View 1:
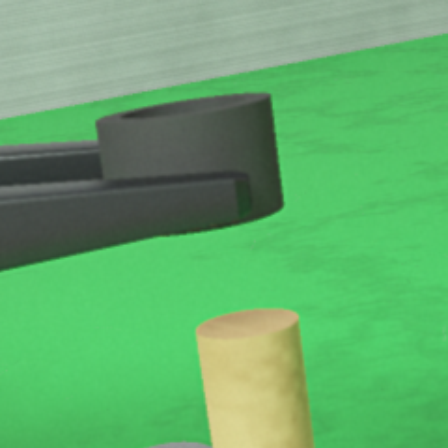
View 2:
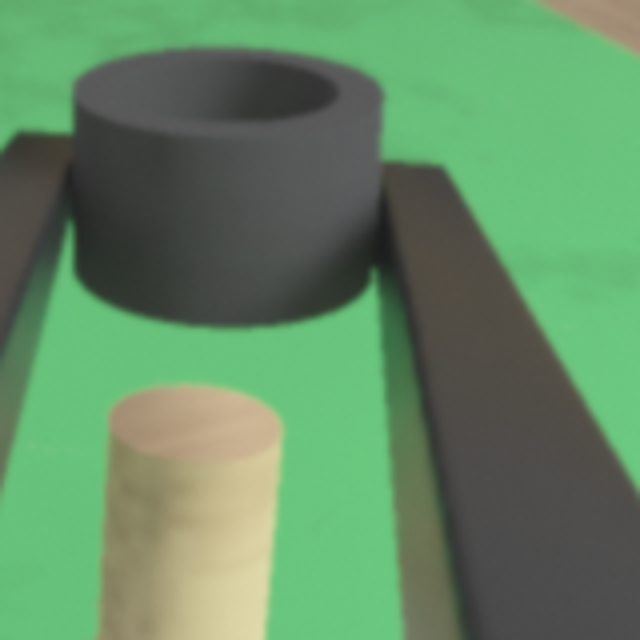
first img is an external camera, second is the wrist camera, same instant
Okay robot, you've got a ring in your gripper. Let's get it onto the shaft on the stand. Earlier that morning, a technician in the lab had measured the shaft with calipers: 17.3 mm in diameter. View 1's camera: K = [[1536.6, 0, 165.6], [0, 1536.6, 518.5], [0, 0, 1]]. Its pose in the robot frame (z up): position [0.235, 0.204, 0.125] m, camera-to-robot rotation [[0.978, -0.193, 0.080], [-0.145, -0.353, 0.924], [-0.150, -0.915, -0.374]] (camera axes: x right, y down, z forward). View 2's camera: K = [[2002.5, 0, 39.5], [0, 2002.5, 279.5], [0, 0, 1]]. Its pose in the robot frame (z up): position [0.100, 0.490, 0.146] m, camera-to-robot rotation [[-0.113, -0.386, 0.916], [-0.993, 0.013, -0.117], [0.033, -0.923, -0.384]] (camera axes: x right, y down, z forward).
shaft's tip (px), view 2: (194, 422)
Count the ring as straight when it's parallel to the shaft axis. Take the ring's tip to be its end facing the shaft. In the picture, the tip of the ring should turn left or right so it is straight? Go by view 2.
left
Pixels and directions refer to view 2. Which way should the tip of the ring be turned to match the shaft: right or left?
Left
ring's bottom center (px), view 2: (221, 270)
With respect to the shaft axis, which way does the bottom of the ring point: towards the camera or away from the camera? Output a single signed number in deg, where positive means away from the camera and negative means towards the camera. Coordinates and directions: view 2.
0
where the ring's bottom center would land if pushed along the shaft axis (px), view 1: (214, 330)
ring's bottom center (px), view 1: (198, 218)
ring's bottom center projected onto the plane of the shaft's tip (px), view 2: (208, 448)
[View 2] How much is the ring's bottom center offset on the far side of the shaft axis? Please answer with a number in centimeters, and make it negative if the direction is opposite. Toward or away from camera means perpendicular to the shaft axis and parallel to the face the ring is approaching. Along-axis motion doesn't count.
-0.55
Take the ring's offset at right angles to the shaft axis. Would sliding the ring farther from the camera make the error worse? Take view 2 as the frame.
No
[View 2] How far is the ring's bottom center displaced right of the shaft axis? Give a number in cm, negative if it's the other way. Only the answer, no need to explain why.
0.16
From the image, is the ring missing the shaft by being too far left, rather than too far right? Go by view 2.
No
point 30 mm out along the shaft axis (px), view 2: (214, 137)
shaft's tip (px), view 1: (247, 323)
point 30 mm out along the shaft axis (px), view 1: (222, 143)
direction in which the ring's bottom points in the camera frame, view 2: [0.01, 0.92, 0.38]
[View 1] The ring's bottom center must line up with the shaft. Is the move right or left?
right
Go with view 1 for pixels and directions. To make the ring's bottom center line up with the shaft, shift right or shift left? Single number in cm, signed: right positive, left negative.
0.56
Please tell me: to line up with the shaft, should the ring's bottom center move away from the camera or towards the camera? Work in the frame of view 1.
away
